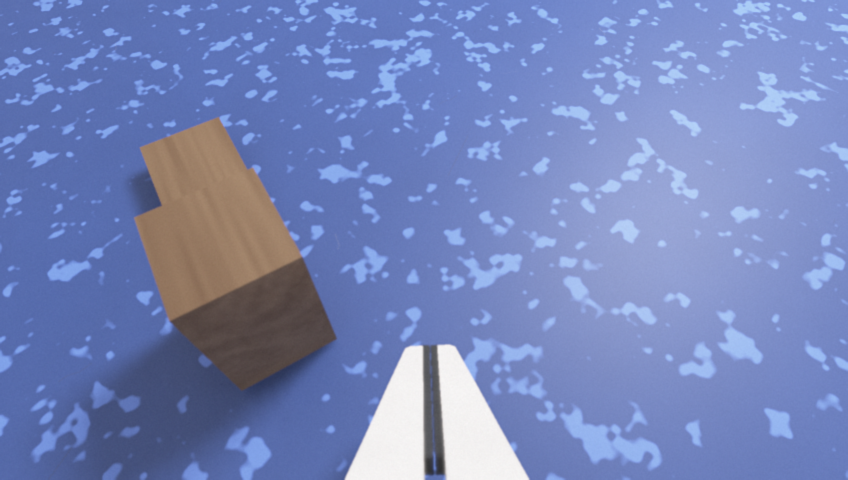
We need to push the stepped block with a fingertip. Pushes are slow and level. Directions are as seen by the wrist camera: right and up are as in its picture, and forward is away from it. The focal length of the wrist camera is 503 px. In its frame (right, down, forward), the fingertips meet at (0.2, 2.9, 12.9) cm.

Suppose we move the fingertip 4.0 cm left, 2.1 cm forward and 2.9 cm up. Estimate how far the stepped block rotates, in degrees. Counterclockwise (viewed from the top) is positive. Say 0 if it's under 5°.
0
